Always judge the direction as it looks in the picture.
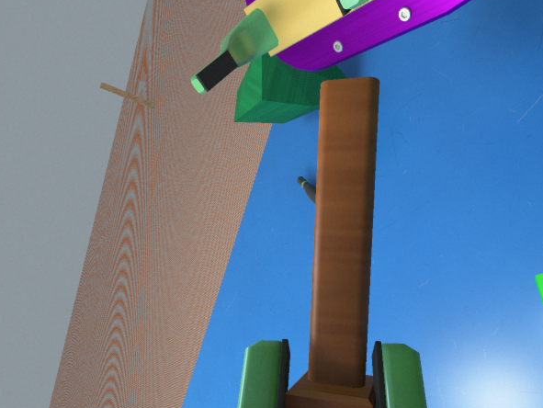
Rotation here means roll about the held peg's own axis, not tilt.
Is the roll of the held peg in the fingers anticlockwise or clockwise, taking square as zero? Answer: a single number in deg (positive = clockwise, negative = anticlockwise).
-12

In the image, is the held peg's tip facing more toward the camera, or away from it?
Away
